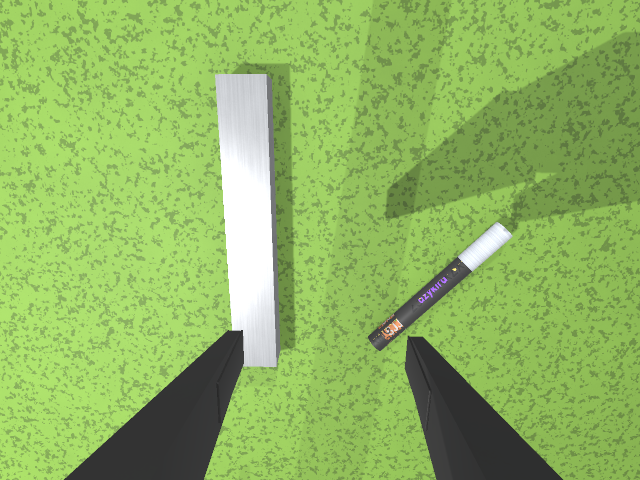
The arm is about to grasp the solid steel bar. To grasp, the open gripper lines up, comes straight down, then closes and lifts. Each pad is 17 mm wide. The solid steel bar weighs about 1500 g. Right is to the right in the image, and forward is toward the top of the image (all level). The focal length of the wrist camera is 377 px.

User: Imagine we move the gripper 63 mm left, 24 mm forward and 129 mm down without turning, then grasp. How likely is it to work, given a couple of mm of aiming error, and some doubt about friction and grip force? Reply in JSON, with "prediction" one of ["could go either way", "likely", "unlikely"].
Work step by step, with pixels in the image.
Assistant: Open fingertips: (198, 231) and (295, 233)
Their height above the table: 12 mm
Way in: clear.
The fingers overlap it by 13 mm from their tips.
Width at the pads: 34 mm
Once gripped, the pads press on it head-on.
Weight: about 1500 g
Center of mass: (252, 231), 2 mm horizontally from the middle of where it's gripped
The pads can hold that.
Answer: {"prediction": "likely"}

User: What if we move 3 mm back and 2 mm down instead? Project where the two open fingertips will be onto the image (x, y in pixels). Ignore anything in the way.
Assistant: (244, 349) and (404, 355)

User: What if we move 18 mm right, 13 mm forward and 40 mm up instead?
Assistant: (266, 375) and (481, 382)

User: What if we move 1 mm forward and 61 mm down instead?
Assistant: (265, 292) and (387, 296)
